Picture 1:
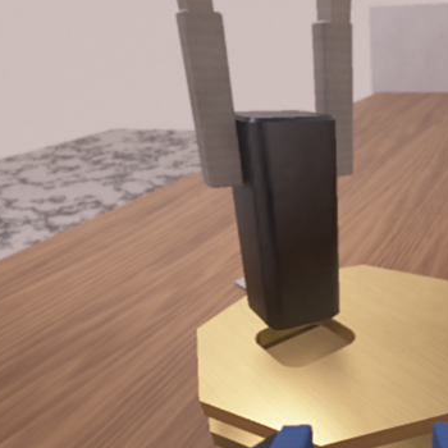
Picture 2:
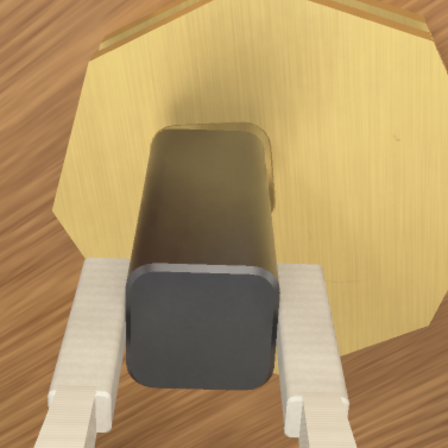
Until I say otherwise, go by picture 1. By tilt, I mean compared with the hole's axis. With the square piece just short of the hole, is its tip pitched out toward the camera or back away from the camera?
Out toward the camera
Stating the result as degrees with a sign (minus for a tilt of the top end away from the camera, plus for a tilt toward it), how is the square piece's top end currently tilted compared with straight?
-4°
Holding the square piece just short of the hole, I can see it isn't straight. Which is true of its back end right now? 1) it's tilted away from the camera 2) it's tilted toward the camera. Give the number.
1
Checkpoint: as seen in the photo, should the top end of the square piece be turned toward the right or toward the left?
left
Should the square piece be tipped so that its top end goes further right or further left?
left
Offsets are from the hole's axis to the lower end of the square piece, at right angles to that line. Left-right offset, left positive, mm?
2 mm
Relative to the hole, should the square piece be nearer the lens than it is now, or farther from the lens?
Nearer
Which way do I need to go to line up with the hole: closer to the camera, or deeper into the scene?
Closer to the camera.
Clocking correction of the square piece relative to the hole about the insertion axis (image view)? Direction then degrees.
CCW 8 deg
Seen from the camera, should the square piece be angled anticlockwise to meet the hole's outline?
Yes
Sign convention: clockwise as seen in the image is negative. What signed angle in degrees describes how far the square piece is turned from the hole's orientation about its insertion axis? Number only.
-8
